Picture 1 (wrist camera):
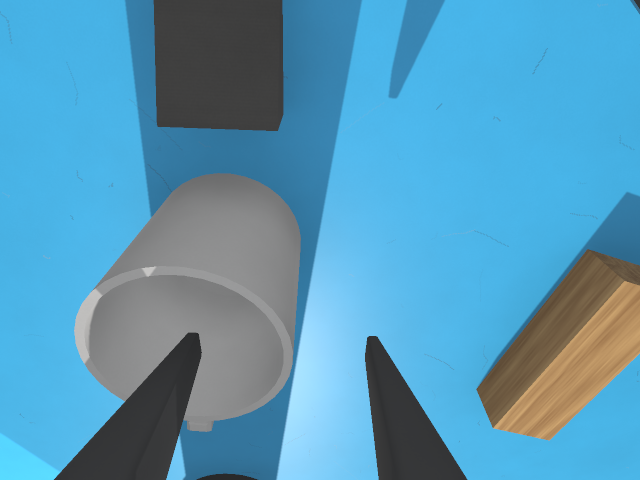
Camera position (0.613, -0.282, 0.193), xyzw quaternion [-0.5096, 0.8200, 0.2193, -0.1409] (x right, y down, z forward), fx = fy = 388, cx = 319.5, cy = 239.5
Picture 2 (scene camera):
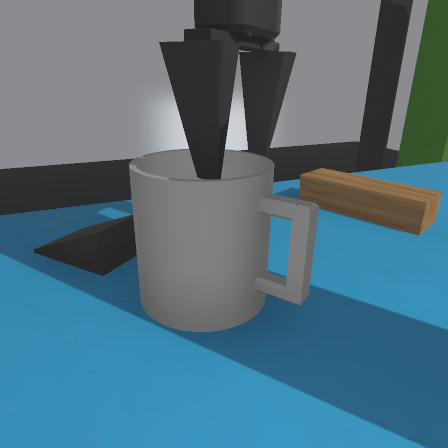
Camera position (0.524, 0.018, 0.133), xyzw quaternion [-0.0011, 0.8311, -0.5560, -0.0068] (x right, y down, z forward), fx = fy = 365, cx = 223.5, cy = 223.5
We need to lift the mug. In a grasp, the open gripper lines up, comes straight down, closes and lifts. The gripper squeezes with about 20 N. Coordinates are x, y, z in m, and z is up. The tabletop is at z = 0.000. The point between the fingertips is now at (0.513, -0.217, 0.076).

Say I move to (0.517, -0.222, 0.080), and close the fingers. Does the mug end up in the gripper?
Yes.
